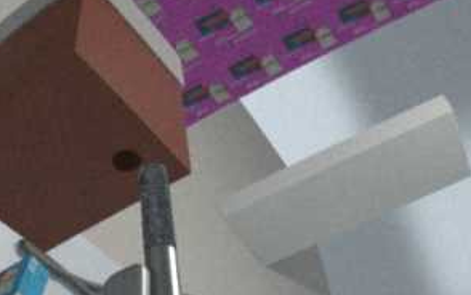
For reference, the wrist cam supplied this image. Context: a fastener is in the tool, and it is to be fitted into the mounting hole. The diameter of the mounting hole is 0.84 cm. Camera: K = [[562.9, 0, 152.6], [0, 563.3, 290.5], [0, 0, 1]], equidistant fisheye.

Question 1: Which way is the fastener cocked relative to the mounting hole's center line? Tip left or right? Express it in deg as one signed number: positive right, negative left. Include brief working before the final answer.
Tip at (153, 174)
30 mm back along its center line: (161, 258)
If it were straight, that would be at (157, 261)
The difference has a component of 3.5 px right
At about 4.33 px/mm, that's 3.5 / 4.33 = 0.8 mm
Its rear end leans asin(0.8 / 30) = 2° that way, so its tip points left
So: -2
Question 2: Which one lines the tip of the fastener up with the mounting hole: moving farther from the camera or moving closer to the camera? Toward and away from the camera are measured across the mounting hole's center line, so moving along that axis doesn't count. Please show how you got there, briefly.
Tip at (153, 174), mounting hole at (126, 160)
Gap along the axis ≈ 11.3 mm
Pushed straight in, it lands at (151, 147)
Its miss has a component of 13.0 px closer to the camera
Scale that way ≈ 2.67 px/mm
Offset = 13.0 / 2.67 = 4.9 mm
So: Farther
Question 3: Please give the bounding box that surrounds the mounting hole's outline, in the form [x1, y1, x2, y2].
[112, 149, 141, 171]
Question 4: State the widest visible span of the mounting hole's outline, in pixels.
29
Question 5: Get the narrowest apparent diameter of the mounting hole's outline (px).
22
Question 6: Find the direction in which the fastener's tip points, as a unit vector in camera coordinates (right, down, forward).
[-0.06, -0.79, 0.61]
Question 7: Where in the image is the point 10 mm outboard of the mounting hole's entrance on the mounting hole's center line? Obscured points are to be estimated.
(126, 184)
